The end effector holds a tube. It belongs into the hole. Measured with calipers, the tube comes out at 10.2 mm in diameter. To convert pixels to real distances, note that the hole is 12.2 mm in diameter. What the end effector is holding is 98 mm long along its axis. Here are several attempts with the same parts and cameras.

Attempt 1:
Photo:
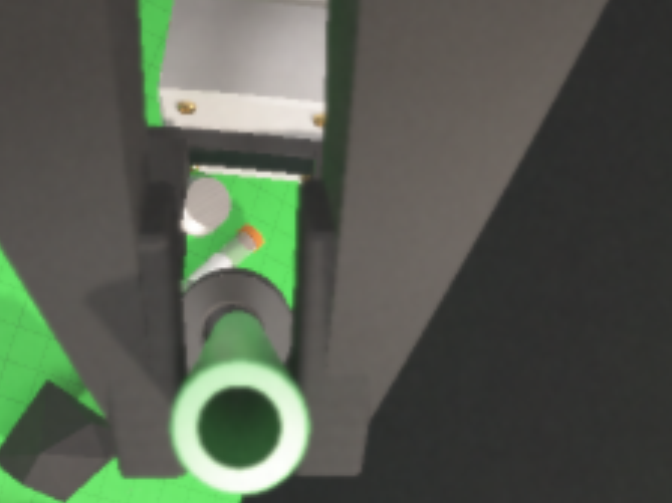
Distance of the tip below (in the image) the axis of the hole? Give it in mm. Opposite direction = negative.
0.0

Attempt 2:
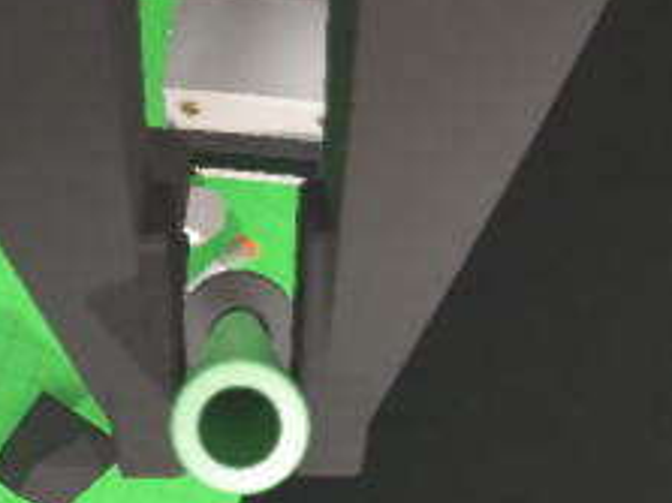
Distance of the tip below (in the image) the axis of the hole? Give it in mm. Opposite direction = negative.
0.0

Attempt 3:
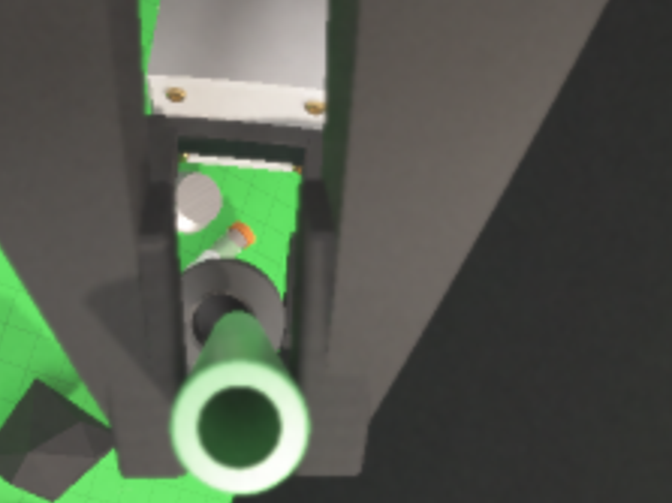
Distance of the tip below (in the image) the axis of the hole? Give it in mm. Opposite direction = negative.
2.4
